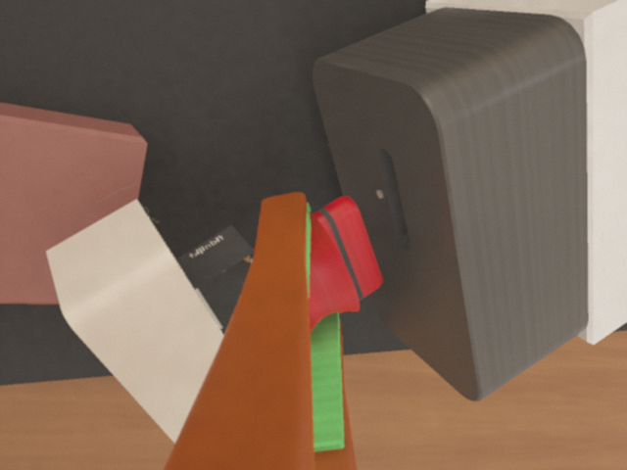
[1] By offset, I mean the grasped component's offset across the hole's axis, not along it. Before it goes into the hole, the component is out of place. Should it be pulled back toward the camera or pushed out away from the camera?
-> Pushed out
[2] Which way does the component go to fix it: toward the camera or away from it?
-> Away from the camera, 1.0 mm.
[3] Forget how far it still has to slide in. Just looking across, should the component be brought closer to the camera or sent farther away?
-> farther away
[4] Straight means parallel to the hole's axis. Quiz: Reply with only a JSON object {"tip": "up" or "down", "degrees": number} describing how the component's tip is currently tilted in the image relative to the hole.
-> {"tip": "up", "degrees": 5}
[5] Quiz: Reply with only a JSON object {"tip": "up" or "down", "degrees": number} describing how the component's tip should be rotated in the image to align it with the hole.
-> {"tip": "down", "degrees": 5}
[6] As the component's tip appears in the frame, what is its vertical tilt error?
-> Tip tilted up
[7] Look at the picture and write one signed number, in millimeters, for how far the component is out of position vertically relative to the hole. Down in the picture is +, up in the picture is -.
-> +4.4 mm
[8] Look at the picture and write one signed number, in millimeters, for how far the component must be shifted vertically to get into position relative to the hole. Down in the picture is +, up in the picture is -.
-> -4.4 mm
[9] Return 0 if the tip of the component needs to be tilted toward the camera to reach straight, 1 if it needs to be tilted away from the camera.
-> 1
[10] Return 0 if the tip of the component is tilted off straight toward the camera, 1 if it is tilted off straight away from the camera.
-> 0
